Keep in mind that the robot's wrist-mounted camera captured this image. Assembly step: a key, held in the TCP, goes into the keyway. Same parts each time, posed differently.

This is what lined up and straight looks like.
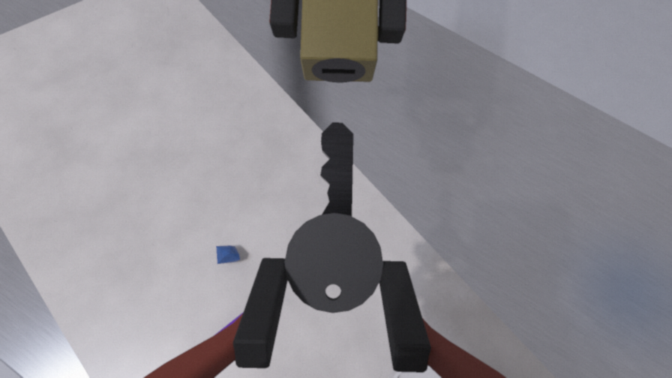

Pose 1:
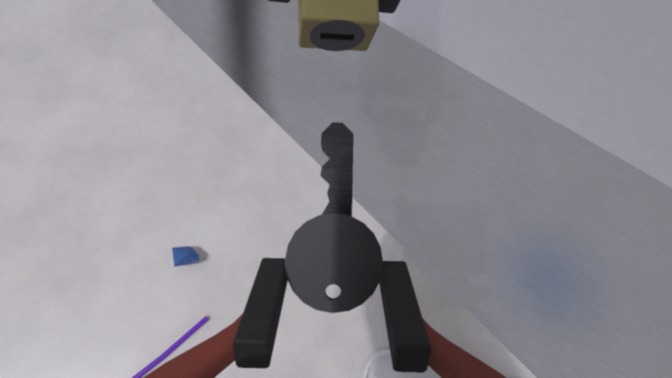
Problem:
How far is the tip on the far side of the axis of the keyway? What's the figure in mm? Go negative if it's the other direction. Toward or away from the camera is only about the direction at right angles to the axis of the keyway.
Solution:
3.5
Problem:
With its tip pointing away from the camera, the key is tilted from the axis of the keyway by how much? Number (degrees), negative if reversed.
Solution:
-1
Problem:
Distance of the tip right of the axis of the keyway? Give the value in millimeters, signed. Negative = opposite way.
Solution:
-0.7
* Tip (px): [337, 123]

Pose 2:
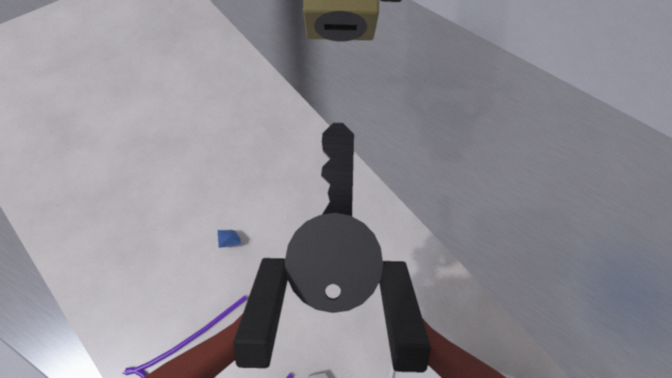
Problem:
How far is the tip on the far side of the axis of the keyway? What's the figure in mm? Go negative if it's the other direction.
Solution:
0.1
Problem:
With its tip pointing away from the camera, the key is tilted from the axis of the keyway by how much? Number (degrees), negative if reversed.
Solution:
0
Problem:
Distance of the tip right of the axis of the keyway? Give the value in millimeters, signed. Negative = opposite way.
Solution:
0.0
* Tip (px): [338, 124]

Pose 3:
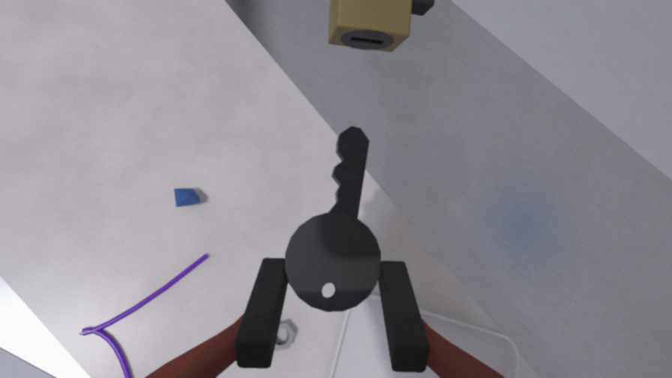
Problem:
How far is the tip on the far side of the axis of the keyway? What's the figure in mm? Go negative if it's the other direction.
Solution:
-0.7
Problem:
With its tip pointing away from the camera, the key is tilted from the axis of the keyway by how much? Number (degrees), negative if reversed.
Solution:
15
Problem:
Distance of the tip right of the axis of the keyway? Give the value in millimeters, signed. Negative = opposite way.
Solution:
-1.8
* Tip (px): [354, 128]

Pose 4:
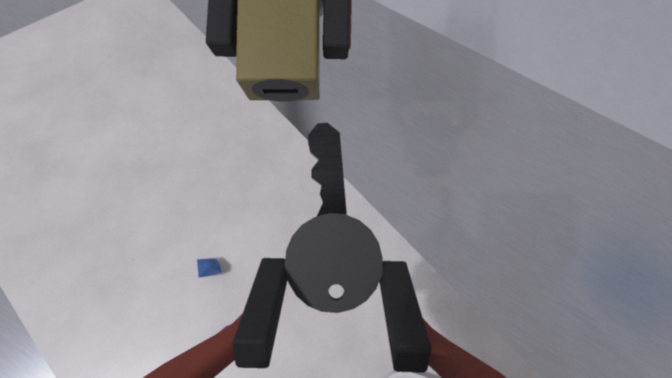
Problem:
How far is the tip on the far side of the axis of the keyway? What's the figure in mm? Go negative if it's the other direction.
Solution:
3.2
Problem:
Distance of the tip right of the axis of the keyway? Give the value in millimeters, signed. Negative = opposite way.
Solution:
11.1
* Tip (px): [322, 124]

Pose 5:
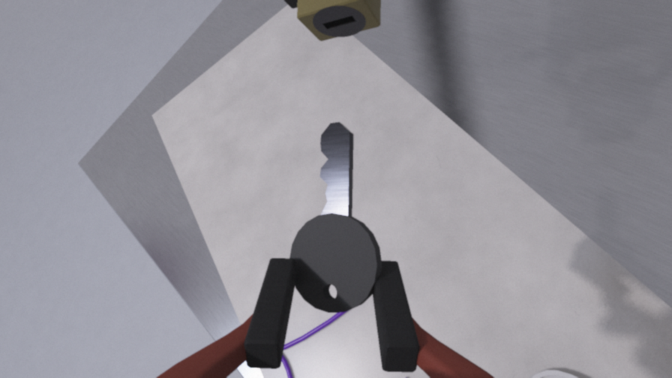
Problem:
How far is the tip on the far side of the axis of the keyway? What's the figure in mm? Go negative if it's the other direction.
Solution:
0.1
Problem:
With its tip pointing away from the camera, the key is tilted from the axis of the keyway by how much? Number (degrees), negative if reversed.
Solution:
0
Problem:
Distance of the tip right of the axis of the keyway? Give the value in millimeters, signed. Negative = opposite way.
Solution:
0.1
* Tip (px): [337, 123]

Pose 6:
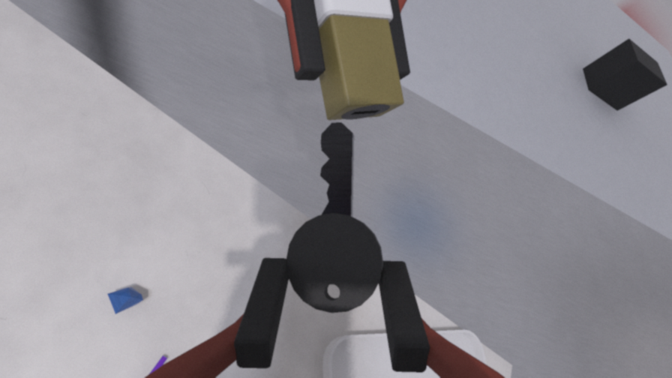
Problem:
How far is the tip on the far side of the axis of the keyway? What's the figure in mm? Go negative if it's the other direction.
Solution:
-10.9
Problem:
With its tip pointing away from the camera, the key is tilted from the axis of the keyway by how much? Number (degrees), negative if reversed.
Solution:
7
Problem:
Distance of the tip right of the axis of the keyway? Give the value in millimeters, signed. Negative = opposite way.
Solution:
-8.4
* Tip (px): [337, 123]

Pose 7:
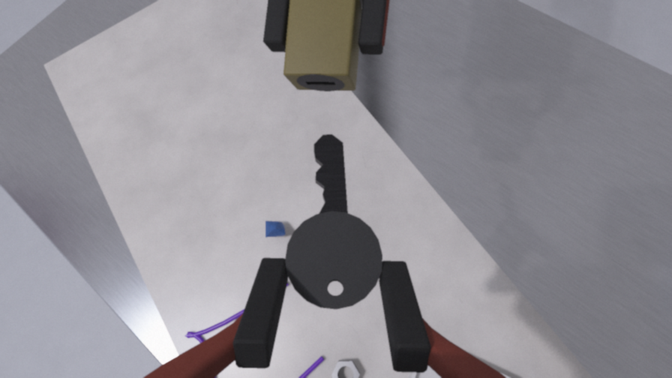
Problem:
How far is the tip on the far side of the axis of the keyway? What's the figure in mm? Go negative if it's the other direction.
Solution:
-2.2
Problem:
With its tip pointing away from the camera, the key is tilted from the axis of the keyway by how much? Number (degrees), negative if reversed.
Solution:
21
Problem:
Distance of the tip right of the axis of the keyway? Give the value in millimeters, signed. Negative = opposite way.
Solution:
3.6
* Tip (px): [327, 136]
